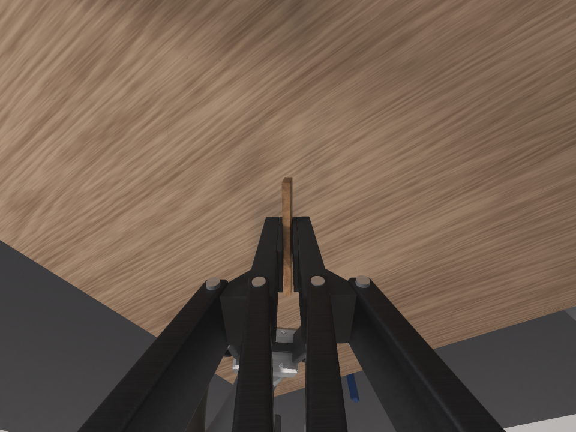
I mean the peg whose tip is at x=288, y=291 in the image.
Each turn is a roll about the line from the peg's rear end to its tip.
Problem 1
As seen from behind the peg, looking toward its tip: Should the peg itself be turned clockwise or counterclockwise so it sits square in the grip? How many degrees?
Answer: 9 degrees counterclockwise
